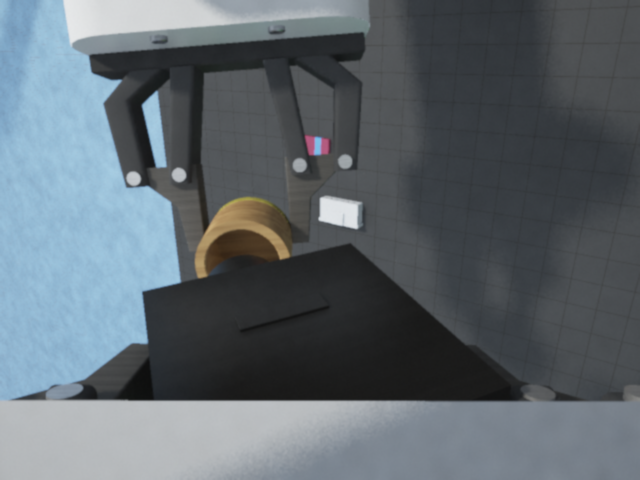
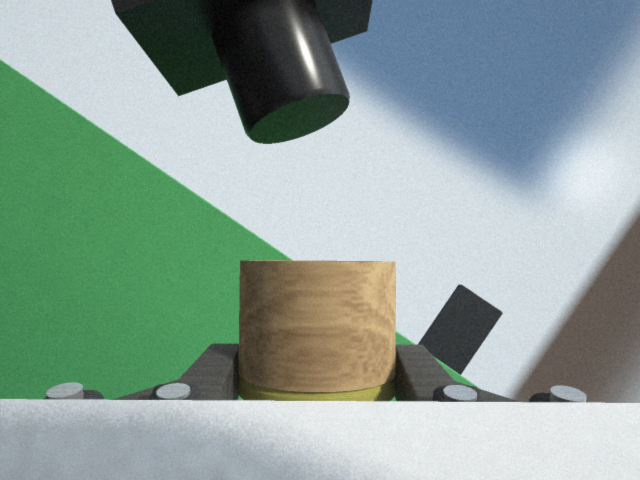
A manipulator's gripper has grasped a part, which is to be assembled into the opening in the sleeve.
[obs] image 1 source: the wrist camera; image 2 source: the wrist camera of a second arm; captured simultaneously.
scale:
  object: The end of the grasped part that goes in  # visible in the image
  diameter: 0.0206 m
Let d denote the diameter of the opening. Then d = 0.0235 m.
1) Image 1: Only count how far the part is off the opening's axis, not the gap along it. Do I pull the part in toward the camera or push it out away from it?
Push it out away from the camera, 5.6 mm.
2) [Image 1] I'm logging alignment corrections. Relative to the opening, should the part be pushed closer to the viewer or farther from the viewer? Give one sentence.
It should be pushed farther from the viewer.
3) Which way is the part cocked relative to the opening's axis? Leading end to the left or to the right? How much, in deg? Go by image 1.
left, 20°
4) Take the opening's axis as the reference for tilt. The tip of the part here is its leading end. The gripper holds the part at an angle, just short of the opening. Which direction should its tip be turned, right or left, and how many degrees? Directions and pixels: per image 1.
Right, 20 degrees
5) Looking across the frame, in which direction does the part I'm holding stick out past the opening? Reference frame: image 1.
To the right.
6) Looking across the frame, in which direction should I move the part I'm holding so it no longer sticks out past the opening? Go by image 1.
To the left.
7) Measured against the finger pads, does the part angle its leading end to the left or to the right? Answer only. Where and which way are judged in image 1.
left
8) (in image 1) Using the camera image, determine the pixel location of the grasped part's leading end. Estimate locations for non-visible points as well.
(241, 289)
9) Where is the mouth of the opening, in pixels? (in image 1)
(243, 265)
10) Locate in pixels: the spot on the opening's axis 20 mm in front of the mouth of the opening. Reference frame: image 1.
(233, 295)
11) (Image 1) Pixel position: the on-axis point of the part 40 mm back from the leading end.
(290, 386)
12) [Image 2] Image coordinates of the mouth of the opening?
(317, 260)
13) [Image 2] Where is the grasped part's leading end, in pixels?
(299, 120)
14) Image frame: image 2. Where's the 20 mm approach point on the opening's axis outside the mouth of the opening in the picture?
(318, 158)
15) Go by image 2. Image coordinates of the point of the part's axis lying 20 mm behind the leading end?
(264, 24)
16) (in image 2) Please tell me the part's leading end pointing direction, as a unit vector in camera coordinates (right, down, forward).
[0.34, 0.94, -0.09]
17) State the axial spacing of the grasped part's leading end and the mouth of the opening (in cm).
2.61 cm
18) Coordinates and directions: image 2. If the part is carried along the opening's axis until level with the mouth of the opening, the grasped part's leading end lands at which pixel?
(298, 260)
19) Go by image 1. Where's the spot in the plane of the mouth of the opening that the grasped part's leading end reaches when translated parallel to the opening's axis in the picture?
(252, 250)
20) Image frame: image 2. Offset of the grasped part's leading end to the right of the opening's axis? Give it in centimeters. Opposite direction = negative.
-0.37
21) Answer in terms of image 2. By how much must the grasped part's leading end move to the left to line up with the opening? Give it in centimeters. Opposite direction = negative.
-0.37
